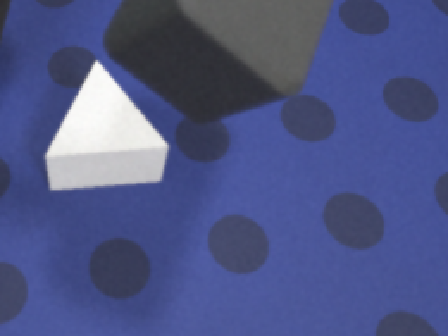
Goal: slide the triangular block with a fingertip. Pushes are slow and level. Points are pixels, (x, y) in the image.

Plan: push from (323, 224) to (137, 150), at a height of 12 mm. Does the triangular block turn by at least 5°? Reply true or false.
false
